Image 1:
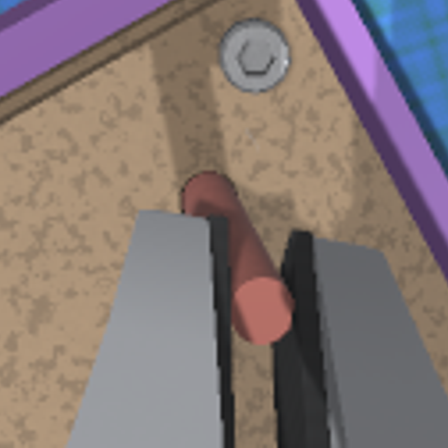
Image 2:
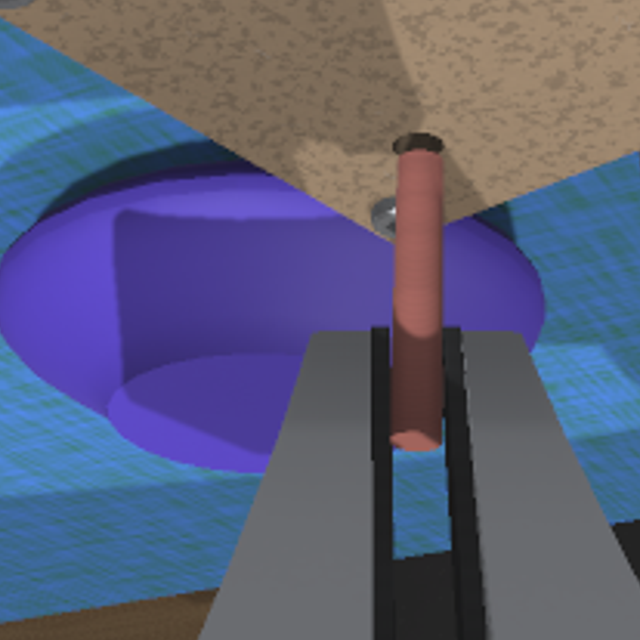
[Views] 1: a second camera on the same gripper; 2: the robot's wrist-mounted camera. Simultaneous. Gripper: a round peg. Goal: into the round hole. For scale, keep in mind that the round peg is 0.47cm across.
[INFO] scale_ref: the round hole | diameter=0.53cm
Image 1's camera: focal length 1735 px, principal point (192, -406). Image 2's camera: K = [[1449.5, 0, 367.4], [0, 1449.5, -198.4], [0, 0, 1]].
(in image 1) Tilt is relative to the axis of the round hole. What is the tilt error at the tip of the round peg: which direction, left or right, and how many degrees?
Left, 2°

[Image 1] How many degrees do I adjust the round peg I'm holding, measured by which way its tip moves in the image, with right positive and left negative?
2°

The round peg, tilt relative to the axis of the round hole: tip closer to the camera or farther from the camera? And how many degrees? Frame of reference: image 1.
1 deg closer
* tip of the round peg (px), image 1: (208, 199)
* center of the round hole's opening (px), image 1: (208, 200)
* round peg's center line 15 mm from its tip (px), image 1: (235, 255)
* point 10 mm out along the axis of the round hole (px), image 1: (220, 235)
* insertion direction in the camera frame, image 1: [-0.09, 0.06, 0.99]
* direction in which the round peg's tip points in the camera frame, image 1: [-0.13, 0.05, 0.99]
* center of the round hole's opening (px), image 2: (418, 146)
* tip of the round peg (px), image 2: (420, 162)
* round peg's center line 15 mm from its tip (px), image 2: (418, 307)
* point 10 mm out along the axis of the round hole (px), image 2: (420, 239)
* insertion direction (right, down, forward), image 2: [0.00, -0.72, 0.69]
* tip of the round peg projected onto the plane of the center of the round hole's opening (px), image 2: (420, 148)
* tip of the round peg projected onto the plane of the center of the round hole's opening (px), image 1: (207, 194)
